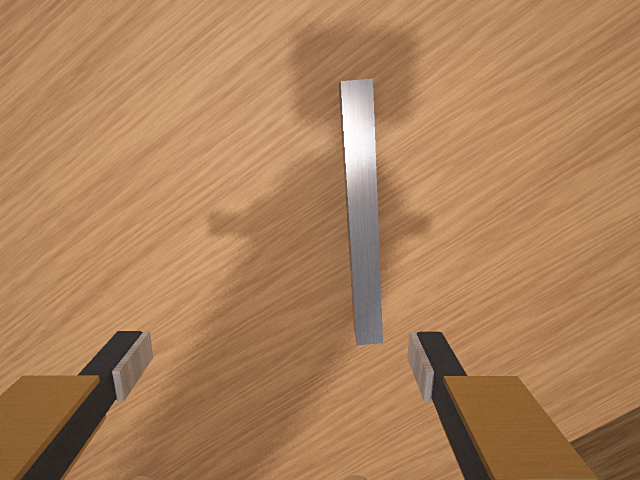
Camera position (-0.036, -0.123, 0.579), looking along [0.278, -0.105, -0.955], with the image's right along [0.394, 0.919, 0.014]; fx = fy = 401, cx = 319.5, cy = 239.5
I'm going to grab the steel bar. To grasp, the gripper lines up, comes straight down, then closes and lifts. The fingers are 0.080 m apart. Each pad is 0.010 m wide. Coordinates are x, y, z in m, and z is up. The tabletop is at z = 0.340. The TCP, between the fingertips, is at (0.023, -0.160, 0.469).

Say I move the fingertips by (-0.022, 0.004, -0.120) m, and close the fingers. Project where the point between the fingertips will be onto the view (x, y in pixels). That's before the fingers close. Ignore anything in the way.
(288, 199)

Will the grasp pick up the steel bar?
No

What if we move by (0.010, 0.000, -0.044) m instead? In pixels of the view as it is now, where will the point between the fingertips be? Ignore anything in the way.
(298, 307)

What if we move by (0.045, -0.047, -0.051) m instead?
(240, 396)

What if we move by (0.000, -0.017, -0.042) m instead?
(251, 303)

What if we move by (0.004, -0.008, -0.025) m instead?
(270, 324)
